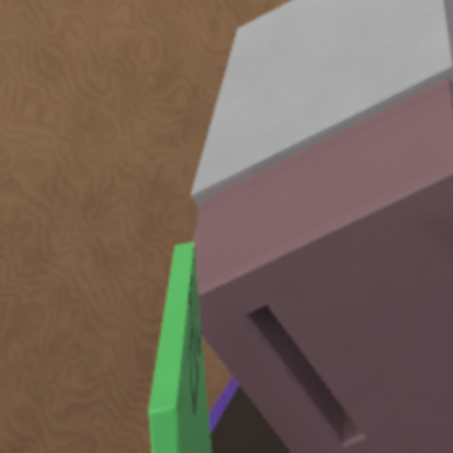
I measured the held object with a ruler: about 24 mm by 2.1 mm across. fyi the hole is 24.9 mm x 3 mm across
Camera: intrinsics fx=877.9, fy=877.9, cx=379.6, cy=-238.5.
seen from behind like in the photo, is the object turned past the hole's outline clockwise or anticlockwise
clockwise
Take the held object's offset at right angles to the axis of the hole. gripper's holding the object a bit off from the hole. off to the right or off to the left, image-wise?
to the left
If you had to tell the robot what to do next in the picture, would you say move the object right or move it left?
I'd say move it right.
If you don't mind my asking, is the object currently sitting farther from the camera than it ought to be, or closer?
closer
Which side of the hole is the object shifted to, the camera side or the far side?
The camera side, 17.8 mm.
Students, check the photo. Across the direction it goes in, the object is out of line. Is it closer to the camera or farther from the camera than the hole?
Closer
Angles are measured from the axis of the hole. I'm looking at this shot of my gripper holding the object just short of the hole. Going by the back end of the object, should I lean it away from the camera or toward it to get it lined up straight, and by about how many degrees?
Away from the camera, 23°
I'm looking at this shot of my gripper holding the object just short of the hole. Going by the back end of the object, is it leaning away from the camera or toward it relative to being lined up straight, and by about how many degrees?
Toward the camera, 23°
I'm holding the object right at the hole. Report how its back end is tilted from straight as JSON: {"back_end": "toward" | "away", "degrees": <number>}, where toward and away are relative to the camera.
{"back_end": "toward", "degrees": 23}
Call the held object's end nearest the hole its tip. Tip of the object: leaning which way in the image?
Left
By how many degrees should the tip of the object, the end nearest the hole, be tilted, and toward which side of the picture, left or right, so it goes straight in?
6° to the right
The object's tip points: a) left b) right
a
